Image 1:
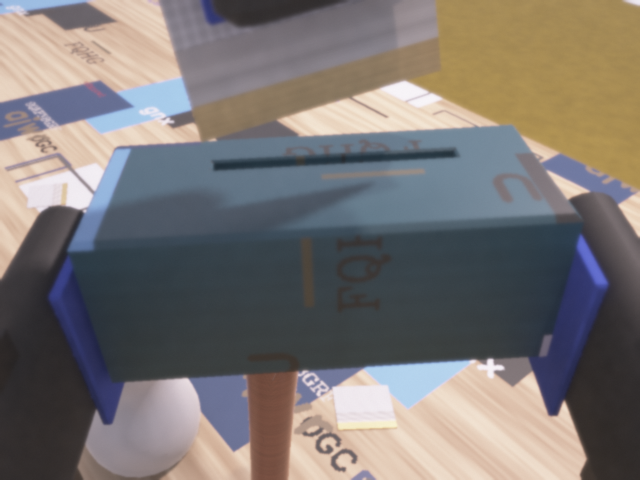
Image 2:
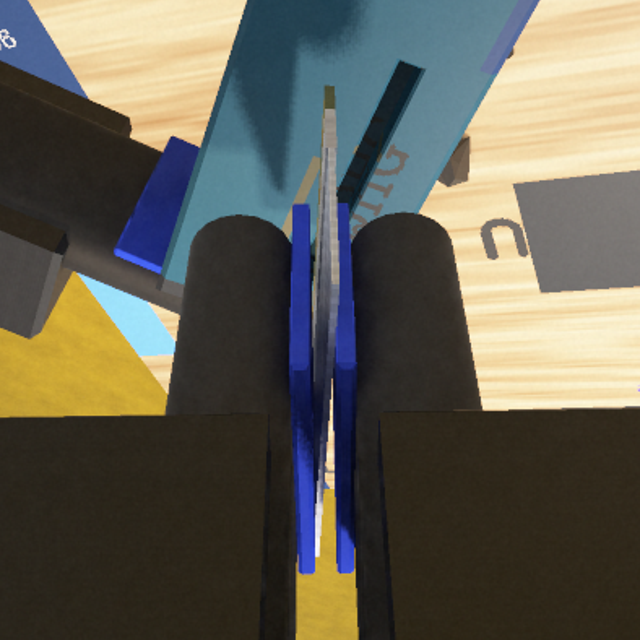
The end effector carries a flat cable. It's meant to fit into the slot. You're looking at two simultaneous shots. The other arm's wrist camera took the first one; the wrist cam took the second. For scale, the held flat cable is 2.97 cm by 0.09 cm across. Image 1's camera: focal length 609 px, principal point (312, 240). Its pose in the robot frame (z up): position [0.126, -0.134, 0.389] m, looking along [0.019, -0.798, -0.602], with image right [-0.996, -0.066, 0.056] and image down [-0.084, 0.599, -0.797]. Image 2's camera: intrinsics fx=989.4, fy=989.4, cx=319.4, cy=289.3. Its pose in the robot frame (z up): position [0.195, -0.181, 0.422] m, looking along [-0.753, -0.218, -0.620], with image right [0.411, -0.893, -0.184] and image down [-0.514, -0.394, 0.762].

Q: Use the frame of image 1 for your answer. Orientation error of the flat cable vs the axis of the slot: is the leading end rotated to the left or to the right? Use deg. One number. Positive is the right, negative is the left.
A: 9

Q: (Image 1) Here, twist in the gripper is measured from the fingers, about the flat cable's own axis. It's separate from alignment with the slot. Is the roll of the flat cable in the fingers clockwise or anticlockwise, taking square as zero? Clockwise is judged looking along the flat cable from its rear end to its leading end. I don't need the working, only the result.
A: clockwise

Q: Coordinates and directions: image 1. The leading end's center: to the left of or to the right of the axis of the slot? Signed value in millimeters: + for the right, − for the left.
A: -1.0

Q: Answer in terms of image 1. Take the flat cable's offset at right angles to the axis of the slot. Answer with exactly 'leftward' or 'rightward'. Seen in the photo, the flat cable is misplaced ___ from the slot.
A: leftward

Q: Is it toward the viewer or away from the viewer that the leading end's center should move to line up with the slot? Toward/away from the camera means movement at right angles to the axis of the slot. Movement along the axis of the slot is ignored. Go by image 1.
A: away

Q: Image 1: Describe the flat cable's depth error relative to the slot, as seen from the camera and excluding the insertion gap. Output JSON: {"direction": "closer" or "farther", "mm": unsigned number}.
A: {"direction": "closer", "mm": 2.7}

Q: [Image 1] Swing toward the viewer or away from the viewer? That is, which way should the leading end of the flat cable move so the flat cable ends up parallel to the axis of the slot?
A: away

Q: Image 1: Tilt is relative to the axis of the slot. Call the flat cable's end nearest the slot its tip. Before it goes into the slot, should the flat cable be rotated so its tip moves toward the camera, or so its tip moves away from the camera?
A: It should be rotated so its tip moves away from the camera.

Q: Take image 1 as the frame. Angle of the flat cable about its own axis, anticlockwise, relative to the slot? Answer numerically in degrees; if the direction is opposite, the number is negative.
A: 16
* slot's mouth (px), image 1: (334, 158)
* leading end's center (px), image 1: (325, 104)
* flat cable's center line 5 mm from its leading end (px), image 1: (316, 61)
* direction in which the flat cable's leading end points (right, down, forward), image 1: [0.19, 0.84, 0.50]
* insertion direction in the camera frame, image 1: [0.03, 0.81, 0.59]
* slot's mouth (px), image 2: (352, 185)
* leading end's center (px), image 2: (321, 226)
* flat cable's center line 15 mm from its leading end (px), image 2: (322, 332)
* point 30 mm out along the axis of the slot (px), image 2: (311, 422)
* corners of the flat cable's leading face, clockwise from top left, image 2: (324, 89), (334, 90), (318, 337), (310, 337)
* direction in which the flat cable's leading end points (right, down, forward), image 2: [-0.01, -0.64, 0.77]
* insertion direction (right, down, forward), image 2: [0.14, -0.72, 0.68]
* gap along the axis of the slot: 8.6 mm
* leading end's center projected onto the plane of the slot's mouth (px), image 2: (332, 168)
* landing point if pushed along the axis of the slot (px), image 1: (326, 169)
